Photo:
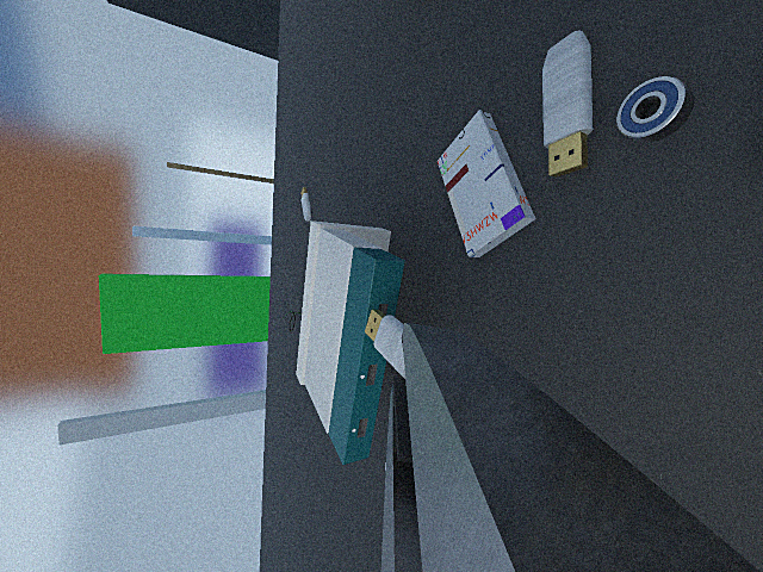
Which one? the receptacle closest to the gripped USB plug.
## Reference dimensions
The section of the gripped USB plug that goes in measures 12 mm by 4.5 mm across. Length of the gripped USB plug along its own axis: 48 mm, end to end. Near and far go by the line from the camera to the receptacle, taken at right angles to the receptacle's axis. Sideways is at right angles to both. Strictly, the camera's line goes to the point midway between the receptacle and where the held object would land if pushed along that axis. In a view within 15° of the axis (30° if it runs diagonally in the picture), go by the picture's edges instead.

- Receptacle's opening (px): (381, 315)
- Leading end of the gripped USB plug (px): (371, 320)
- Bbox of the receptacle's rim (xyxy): [375, 303, 388, 327]
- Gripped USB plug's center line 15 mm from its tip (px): (387, 334)
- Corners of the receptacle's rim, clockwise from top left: (379, 304), (388, 303), (384, 327), (375, 327)
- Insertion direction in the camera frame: [-0.46, -0.32, 0.83]
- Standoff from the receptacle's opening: 0.9 mm
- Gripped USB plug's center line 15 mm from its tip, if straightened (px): (386, 334)
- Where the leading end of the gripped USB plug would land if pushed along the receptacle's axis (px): (371, 320)
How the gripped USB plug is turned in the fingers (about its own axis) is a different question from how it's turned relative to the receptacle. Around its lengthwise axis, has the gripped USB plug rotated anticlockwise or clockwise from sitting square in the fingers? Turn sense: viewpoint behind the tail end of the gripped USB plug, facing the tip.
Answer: Clockwise
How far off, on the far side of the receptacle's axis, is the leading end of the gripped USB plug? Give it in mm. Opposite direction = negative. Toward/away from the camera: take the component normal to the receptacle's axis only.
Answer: -3.1
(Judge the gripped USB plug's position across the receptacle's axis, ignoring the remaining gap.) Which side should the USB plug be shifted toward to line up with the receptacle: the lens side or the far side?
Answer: the far side
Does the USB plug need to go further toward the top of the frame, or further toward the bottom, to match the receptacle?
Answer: Further toward the top
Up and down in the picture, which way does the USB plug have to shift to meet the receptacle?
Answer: Up
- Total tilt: 0.7 deg
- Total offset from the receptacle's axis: 5.8 mm
